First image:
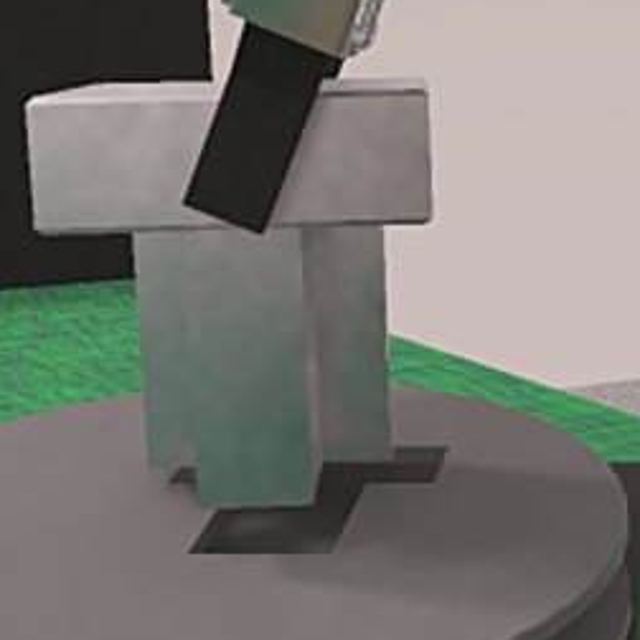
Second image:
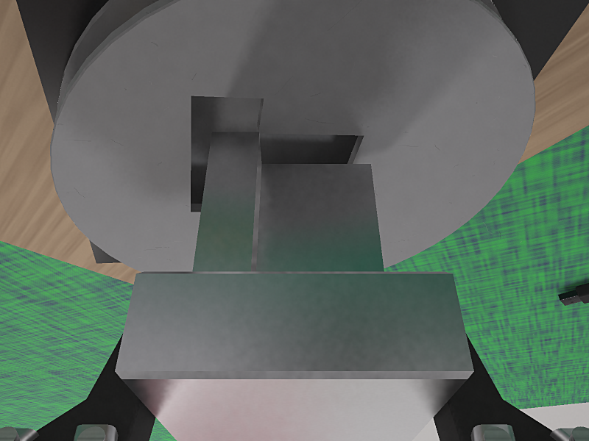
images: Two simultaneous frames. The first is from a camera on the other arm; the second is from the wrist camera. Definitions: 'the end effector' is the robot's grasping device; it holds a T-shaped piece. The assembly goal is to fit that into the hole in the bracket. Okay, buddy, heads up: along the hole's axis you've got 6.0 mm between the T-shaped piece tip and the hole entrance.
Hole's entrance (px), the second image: (274, 162)

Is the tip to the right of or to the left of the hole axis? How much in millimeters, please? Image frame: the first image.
Left, 4 mm
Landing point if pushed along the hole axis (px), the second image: (291, 169)
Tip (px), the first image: (266, 475)
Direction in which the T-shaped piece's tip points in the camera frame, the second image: [0.00, -0.81, 0.58]

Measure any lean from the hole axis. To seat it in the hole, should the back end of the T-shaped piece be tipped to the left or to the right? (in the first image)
left

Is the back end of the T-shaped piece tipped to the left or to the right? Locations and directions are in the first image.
right
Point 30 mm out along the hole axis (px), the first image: (277, 330)
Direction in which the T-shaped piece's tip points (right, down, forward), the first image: [0.02, 0.98, 0.20]
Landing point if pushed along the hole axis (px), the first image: (269, 508)
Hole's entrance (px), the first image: (292, 496)
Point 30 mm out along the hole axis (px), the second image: (289, 251)
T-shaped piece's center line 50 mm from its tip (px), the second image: (294, 352)
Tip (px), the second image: (294, 185)

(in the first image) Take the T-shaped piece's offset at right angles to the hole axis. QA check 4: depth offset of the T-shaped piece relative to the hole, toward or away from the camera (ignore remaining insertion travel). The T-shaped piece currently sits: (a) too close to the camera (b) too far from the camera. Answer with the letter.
a

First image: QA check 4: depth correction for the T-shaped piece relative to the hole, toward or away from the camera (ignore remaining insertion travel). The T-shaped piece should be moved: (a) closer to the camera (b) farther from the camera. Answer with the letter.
b

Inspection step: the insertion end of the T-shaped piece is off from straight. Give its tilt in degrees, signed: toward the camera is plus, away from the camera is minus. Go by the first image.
8.0°

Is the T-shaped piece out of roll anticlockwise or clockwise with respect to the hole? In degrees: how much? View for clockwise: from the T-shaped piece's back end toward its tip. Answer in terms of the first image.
Anticlockwise, 9.9°
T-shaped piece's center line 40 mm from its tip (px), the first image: (254, 240)

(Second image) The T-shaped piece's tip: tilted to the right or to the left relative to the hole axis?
Right
